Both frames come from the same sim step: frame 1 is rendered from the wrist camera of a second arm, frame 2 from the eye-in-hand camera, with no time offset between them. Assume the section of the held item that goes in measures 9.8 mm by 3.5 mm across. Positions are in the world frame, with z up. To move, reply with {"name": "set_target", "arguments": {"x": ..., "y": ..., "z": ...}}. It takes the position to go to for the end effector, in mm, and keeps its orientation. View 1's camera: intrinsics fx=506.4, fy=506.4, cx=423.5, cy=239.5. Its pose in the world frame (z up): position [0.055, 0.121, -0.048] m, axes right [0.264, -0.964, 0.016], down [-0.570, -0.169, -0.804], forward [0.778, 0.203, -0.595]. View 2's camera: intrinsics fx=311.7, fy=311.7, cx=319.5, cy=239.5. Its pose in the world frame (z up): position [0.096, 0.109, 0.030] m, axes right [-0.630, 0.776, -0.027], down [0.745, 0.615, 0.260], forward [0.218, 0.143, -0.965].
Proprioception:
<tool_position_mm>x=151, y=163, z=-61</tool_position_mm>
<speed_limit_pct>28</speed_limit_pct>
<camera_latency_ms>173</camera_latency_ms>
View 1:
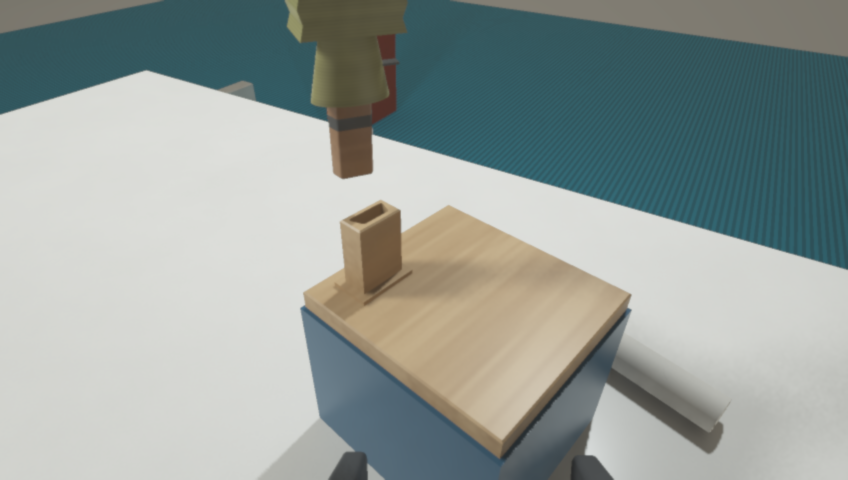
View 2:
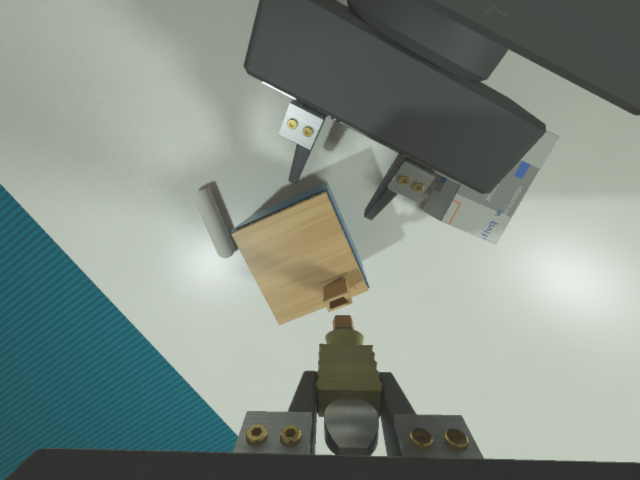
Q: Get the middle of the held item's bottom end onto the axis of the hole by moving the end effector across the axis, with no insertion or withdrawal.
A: {"name": "set_target", "arguments": {"x": 150, "y": 159, "z": -61}}
